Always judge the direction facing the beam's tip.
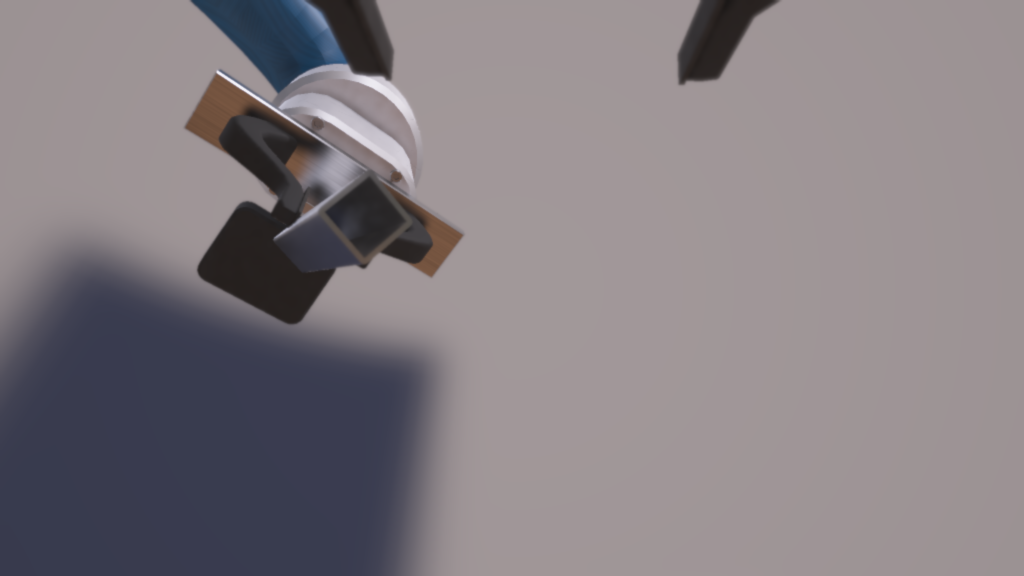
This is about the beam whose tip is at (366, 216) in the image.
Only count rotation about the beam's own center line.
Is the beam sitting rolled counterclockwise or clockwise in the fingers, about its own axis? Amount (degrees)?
clockwise, 19°

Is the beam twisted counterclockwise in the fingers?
no
